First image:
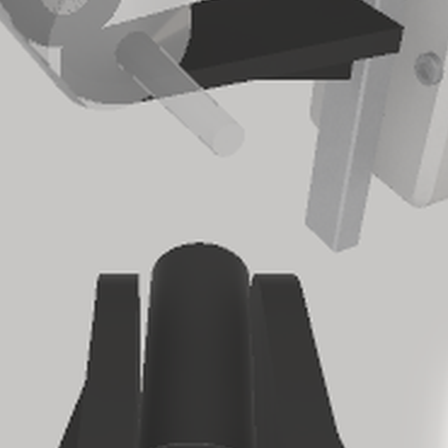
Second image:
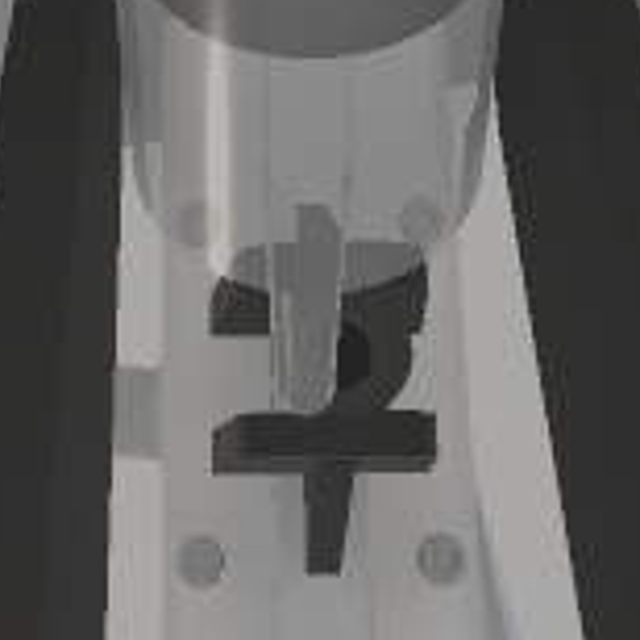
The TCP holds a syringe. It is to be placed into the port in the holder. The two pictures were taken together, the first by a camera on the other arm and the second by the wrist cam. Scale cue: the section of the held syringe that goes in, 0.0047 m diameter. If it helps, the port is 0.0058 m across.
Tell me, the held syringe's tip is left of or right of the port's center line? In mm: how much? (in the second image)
4 mm left
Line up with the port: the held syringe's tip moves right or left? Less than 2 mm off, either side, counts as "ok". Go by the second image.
right
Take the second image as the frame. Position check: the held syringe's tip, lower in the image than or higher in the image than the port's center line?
lower
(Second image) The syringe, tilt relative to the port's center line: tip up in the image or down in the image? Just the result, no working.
down
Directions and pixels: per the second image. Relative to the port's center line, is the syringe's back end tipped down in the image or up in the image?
up
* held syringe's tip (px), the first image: (228, 140)
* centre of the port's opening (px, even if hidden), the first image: (200, 280)
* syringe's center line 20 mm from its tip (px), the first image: (137, 54)
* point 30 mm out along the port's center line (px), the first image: (204, 103)
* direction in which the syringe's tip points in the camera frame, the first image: [0.47, 0.56, -0.69]
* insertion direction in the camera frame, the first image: [-0.06, 0.63, -0.78]
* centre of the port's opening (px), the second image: (352, 350)
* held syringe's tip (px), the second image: (304, 388)
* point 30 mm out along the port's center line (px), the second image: (382, 341)
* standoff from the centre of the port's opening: 16 mm
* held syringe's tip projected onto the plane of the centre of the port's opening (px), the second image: (297, 387)
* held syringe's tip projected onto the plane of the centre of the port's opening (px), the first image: (230, 246)
